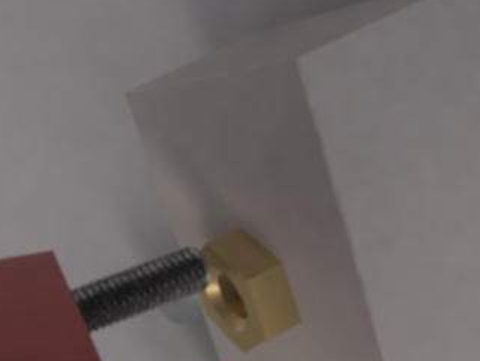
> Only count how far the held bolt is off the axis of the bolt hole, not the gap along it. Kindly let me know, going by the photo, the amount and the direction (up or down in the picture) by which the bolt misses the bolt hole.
Up, 8.5 mm
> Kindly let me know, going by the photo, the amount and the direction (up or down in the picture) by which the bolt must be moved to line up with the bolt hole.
Down, 8.5 mm
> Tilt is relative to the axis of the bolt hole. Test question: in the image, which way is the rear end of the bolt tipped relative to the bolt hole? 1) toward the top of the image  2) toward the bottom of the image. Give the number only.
1
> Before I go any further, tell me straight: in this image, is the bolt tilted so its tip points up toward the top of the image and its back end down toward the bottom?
No
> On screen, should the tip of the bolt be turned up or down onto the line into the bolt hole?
up
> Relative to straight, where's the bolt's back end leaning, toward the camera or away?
It's leaning toward the camera.
